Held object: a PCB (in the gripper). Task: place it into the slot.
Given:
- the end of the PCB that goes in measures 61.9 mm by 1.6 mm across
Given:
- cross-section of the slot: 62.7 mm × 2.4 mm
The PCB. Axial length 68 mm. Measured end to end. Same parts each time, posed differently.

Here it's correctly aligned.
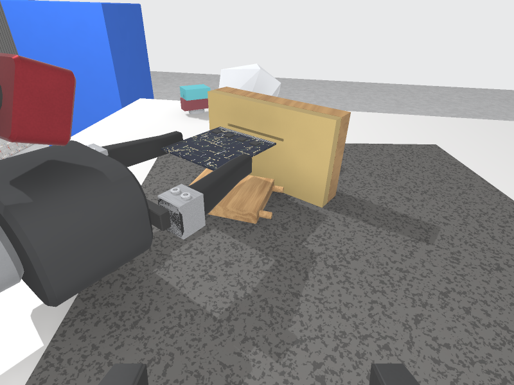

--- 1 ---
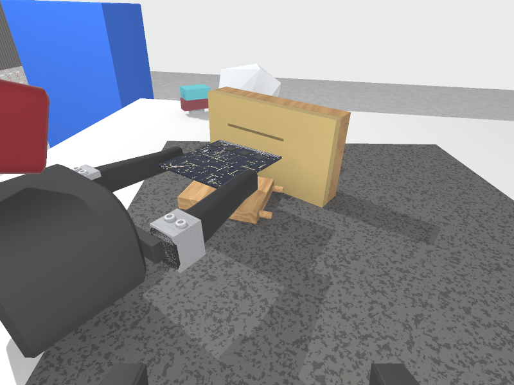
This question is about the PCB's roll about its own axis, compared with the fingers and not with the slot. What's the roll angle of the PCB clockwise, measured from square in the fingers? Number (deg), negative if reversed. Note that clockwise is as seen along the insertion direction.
2
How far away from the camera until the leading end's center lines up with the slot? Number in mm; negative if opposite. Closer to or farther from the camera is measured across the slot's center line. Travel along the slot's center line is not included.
11.3
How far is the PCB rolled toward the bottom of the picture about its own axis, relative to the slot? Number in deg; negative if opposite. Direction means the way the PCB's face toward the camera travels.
-1
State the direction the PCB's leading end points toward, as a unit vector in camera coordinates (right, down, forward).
[0.57, -0.39, 0.72]

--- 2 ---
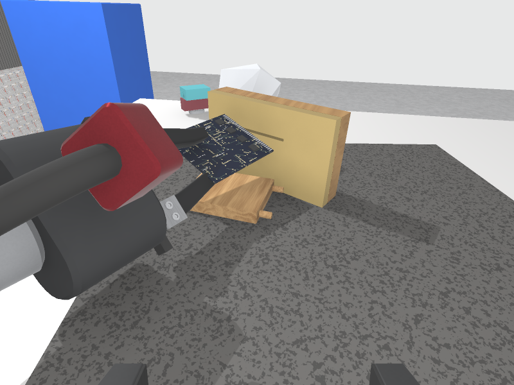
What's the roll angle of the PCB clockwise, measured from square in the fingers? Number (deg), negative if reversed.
-31
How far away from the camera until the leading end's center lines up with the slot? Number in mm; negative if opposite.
-3.4
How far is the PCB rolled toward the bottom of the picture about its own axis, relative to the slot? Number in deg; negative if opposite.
18
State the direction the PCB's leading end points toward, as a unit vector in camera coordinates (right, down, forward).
[0.66, -0.43, 0.61]

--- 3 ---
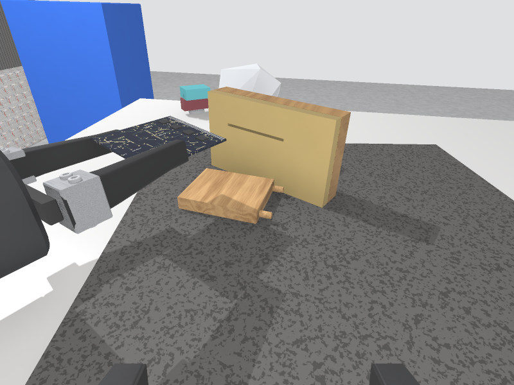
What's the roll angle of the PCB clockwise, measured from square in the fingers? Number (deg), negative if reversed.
12
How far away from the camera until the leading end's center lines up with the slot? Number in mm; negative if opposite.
-8.8
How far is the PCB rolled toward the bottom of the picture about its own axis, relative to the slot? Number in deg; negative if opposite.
4
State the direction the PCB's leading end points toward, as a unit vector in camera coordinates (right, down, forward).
[0.60, -0.40, 0.70]

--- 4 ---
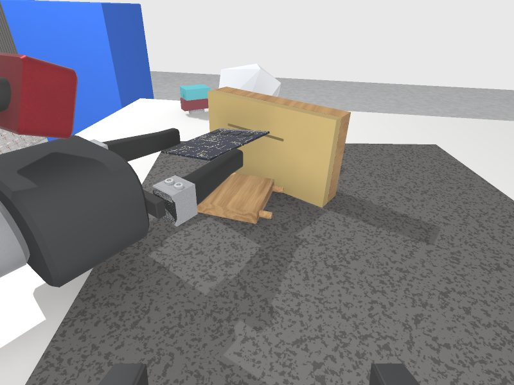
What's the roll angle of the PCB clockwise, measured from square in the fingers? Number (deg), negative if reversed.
-12
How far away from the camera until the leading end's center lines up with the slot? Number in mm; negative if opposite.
-8.0
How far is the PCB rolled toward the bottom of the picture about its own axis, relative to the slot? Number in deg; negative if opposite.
-12
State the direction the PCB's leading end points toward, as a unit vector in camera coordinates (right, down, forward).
[0.65, -0.41, 0.64]

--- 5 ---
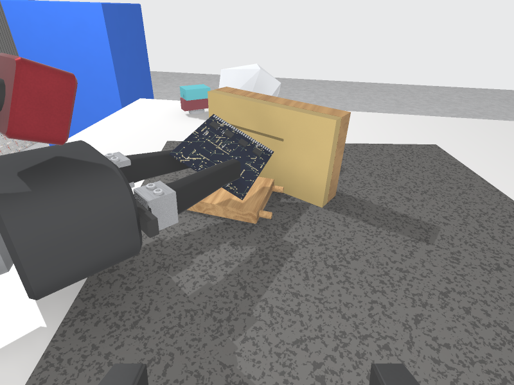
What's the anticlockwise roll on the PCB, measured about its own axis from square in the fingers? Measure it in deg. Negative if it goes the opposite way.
-30
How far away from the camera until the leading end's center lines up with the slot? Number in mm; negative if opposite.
-1.1
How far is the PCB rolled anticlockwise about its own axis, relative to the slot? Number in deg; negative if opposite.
-27
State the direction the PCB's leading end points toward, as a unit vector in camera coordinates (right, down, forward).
[0.37, -0.60, 0.71]

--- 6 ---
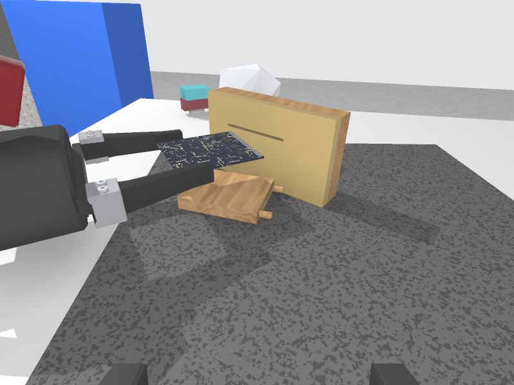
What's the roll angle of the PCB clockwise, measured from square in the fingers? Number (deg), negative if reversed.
0
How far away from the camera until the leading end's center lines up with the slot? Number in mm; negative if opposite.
4.0
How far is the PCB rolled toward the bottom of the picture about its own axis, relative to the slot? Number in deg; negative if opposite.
0
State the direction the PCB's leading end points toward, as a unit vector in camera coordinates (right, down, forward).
[0.88, -0.23, 0.42]

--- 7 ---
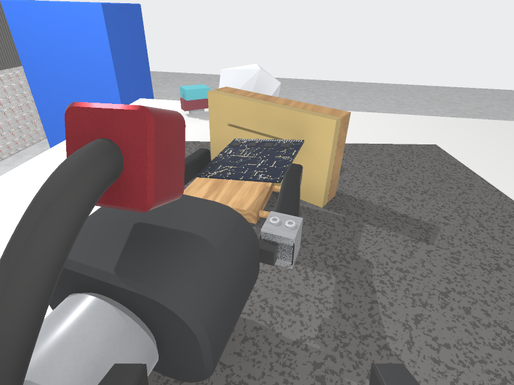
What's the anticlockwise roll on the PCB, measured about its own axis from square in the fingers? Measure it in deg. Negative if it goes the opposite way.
8
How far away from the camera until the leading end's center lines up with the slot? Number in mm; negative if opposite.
18.2
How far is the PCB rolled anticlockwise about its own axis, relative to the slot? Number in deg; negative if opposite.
8
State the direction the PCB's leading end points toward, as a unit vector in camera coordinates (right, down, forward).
[0.35, -0.52, 0.78]
